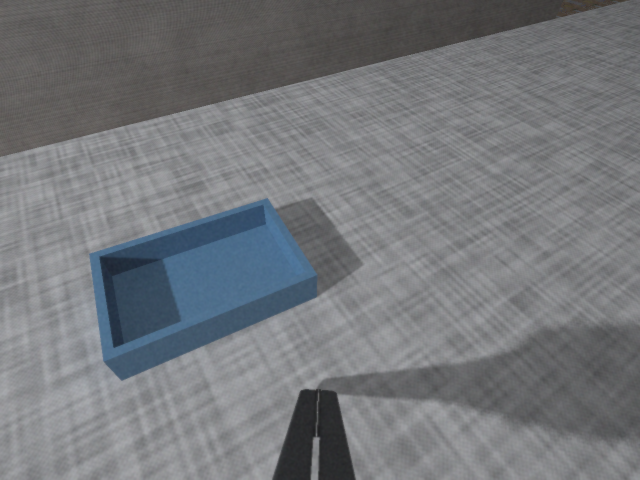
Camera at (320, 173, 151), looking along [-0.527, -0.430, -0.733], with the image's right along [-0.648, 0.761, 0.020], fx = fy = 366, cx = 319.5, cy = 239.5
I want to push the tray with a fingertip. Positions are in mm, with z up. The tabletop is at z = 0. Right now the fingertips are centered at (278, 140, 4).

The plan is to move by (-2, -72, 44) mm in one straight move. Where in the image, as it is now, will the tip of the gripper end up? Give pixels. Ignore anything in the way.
(184, 226)

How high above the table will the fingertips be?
48 mm

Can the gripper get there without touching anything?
Yes.
